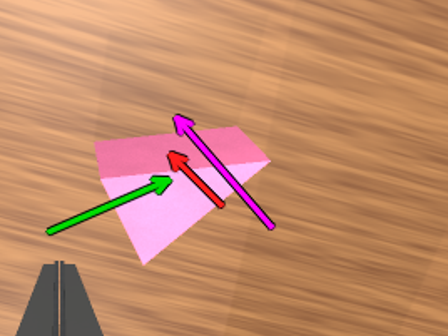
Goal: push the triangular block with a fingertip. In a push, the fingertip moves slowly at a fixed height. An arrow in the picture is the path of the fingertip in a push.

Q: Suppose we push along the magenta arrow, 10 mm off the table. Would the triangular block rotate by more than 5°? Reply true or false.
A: true
